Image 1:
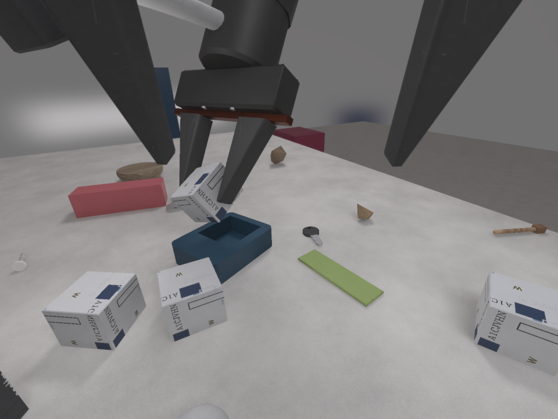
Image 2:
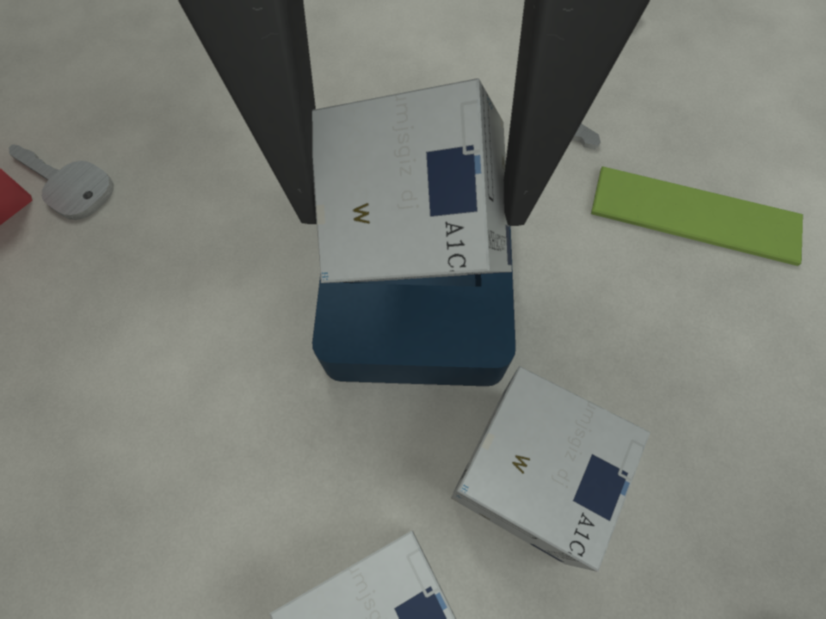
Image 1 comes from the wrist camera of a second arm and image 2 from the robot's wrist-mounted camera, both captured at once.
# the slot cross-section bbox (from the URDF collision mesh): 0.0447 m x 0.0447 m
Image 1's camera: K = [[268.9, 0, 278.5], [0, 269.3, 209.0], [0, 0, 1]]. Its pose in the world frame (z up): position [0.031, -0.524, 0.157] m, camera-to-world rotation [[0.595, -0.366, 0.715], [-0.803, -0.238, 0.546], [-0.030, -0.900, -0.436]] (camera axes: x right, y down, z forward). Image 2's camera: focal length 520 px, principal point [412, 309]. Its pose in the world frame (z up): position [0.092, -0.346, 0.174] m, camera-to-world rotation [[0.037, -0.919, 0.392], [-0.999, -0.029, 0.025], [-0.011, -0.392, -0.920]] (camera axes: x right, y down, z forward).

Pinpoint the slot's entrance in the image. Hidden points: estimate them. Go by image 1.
[229, 229]
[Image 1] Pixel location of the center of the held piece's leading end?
[219, 206]
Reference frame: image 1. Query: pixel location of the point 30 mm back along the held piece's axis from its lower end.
[196, 182]
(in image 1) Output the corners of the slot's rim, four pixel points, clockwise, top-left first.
[197, 232], [230, 215], [261, 226], [229, 247]
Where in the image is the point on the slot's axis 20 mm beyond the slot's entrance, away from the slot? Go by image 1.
[227, 211]
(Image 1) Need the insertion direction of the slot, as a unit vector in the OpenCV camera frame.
[0.03, 0.90, 0.44]
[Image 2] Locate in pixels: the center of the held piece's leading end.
[436, 205]
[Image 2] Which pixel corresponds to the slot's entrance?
[414, 225]
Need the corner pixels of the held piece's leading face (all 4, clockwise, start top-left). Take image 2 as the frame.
[368, 146], [502, 124], [510, 270], [377, 279]
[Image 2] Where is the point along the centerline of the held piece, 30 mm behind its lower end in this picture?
[398, 188]
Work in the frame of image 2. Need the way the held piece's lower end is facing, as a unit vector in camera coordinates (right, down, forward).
[0.32, -0.06, 0.94]
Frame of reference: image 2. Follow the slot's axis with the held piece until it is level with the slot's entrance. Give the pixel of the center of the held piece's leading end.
[433, 264]
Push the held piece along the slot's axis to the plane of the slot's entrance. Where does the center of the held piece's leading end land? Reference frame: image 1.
[223, 238]
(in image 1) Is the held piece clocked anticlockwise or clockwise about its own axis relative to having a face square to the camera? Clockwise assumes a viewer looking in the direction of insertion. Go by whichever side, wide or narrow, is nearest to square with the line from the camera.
anticlockwise
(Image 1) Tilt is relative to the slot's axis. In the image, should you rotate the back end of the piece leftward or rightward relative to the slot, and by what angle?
Rightward, 31.8°
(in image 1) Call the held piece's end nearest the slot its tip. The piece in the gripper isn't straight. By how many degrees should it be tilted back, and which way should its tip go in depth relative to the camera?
3.7°, tip toward the camera
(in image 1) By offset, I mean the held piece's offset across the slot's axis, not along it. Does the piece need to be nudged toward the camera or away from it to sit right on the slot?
Away from it
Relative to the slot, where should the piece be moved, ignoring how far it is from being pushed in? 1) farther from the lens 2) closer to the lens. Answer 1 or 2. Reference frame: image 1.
1
